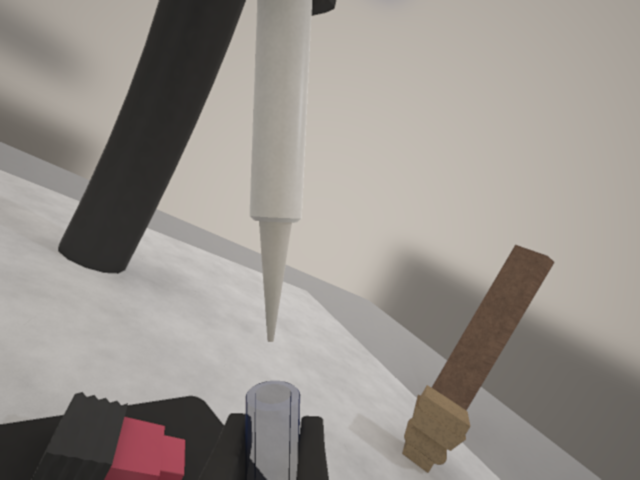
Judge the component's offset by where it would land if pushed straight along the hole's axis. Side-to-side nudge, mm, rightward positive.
0.8 mm

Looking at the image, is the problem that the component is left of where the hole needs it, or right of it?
It's left of it.

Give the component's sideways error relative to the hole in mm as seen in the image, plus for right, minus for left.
-0.8 mm

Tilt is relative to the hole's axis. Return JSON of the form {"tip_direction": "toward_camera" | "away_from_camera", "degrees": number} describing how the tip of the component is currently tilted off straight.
{"tip_direction": "toward_camera", "degrees": 2.6}

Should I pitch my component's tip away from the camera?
Yes.

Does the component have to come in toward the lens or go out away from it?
in

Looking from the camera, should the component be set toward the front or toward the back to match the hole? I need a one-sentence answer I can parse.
It should be set toward the front.

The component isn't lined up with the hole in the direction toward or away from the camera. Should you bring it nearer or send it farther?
Nearer

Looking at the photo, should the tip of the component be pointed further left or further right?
It should be pointed further right.
